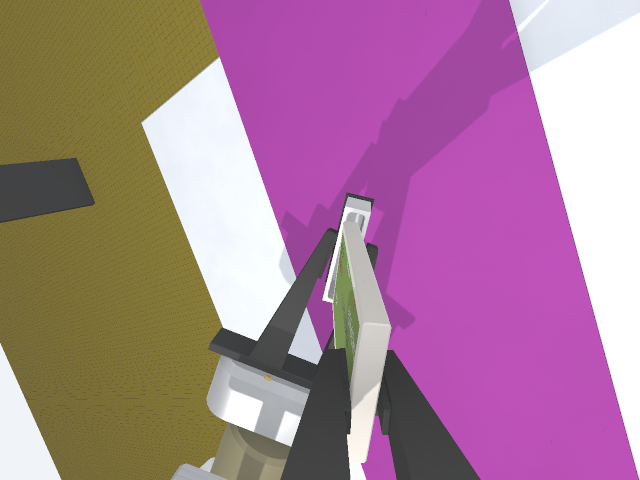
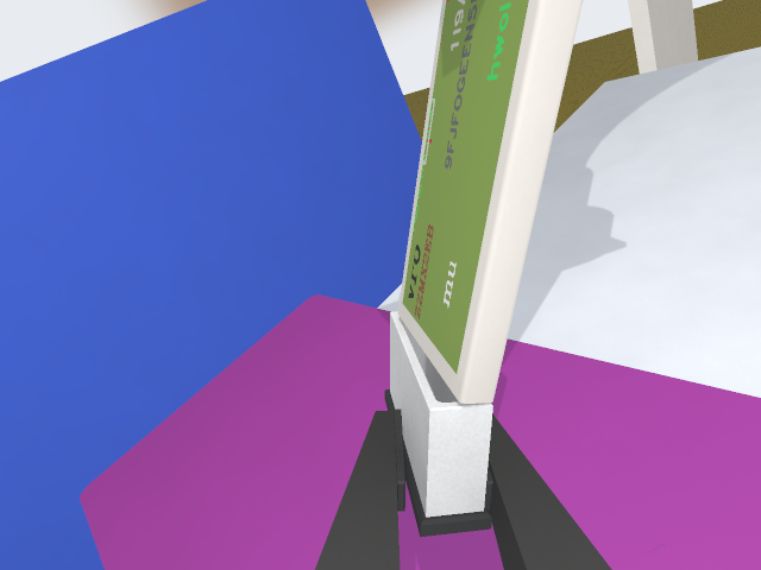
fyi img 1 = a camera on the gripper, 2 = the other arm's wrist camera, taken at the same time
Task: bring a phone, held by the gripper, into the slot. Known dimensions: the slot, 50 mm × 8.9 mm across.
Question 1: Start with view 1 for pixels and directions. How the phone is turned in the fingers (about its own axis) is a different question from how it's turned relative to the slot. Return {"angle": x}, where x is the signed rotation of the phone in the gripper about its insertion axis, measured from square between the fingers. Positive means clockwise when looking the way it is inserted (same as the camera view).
{"angle": 5}
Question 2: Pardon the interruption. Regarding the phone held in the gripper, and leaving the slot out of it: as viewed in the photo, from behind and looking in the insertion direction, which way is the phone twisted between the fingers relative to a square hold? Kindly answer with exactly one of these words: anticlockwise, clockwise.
clockwise
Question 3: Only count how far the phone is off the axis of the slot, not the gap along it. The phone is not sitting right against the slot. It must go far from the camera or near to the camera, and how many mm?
Near to the camera, by 3.7 mm.
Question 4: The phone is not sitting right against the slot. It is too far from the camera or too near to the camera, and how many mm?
Too far from the camera, by 3.7 mm.
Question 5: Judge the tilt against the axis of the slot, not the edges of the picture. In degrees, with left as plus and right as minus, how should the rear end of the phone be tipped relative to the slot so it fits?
+7°
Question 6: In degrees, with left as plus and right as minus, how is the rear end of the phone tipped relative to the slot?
-7°
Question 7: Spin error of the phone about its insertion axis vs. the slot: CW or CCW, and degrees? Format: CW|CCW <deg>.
CCW 6
